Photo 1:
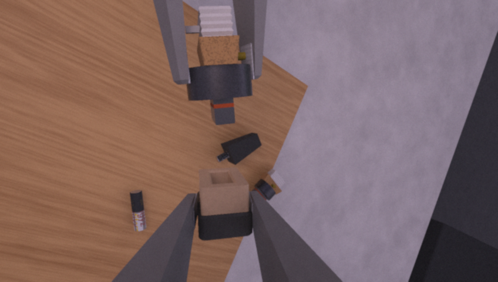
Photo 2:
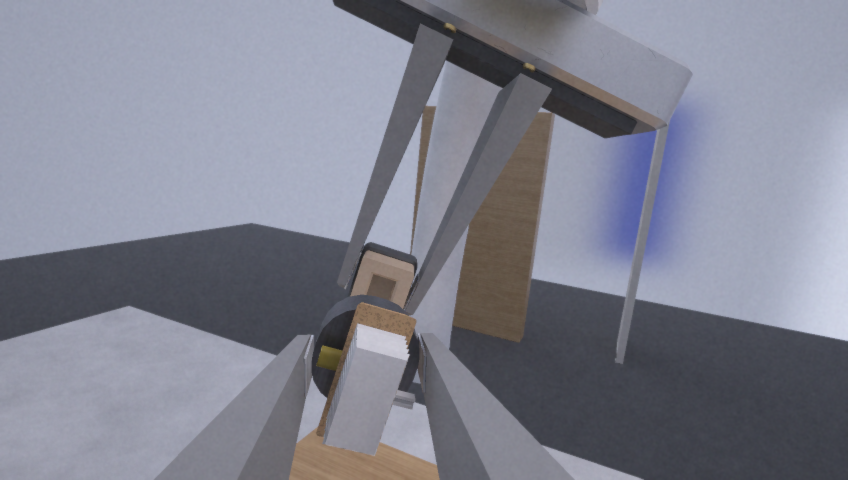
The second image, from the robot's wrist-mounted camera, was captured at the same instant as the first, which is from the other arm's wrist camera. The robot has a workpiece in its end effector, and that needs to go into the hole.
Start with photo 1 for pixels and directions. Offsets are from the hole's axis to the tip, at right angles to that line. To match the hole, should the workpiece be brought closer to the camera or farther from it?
Farther
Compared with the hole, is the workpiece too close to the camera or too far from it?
Too close
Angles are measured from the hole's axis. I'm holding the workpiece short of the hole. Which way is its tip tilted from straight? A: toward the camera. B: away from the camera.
B
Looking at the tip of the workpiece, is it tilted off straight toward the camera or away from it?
Away
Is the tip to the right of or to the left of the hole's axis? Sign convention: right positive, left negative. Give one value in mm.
1.6
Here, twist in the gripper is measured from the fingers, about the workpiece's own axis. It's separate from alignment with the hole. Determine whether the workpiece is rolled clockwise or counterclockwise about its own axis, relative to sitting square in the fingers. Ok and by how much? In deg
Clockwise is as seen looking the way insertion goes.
17° clockwise
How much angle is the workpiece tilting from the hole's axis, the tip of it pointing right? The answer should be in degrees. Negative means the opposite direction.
4
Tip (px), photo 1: x=222, y=121
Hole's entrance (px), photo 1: x=221, y=176
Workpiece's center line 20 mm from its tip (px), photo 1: x=218, y=80
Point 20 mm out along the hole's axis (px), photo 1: x=220, y=137
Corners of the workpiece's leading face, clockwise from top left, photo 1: x=212, y=119, x=228, y=118, x=234, y=123, x=216, y=125
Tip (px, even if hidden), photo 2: x=366, y=329
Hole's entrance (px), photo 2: x=375, y=306
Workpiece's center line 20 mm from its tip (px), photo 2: x=366, y=352
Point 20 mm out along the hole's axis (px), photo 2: x=371, y=325
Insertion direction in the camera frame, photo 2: [-0.03, -0.20, 0.98]
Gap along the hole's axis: 27.9 mm
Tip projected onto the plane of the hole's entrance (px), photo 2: x=373, y=302
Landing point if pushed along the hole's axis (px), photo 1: x=224, y=176
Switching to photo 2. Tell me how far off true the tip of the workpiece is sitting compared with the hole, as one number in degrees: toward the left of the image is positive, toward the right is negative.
5°
